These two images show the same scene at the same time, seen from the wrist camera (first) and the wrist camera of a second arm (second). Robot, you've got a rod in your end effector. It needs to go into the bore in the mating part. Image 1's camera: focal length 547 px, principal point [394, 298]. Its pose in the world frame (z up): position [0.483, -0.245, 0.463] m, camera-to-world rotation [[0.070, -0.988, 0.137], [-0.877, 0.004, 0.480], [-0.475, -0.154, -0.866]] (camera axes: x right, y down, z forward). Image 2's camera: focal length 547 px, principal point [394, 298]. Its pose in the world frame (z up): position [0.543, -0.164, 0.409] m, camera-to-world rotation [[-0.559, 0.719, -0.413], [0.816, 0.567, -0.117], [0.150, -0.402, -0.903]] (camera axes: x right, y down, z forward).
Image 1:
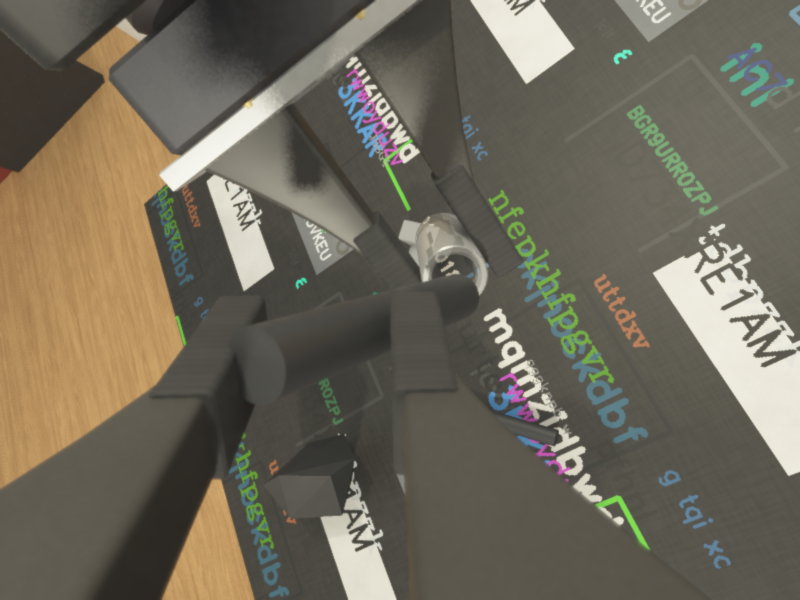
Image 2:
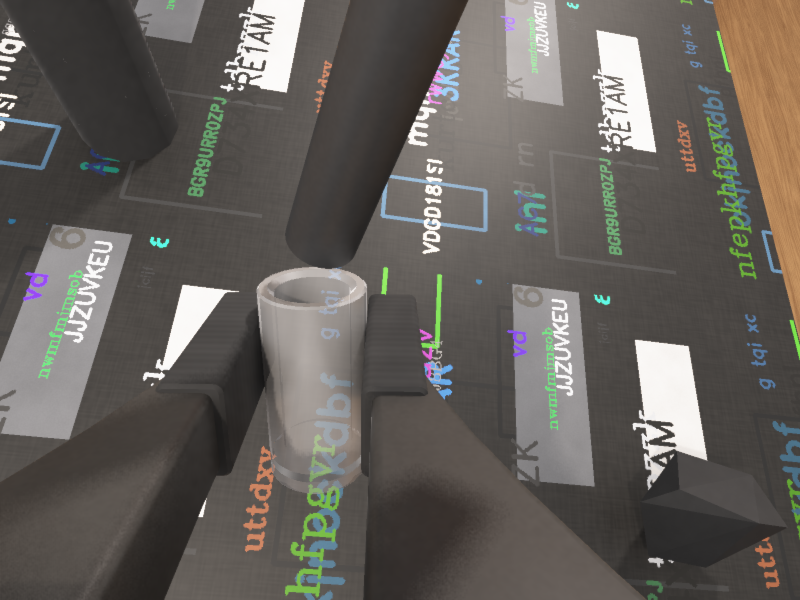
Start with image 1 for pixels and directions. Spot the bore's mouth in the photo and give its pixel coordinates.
[455, 277]
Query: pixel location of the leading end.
[457, 296]
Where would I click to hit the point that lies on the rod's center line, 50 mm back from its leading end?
[350, 333]
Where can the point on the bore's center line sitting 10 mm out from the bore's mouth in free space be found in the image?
[459, 290]
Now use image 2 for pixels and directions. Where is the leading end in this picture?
[321, 240]
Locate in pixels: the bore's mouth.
[312, 285]
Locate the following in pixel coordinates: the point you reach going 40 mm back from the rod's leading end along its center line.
[405, 8]
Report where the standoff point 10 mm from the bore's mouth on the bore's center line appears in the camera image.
[310, 228]
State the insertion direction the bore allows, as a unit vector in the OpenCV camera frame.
[-0.02, 0.92, 0.40]
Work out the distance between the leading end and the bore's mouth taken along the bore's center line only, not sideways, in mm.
7.3 mm
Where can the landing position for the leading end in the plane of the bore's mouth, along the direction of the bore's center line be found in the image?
[322, 280]
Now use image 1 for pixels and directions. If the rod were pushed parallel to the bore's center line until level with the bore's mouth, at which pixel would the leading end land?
[454, 286]
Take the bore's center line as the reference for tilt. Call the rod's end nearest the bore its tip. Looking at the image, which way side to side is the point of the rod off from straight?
Right
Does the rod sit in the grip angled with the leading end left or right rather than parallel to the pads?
right
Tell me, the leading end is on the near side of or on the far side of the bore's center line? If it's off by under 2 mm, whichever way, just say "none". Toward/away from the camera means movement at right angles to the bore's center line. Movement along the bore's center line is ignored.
far side
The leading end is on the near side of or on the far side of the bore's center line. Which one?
far side
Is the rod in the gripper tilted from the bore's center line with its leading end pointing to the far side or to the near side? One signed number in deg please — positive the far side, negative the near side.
23
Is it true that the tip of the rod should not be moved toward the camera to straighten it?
No
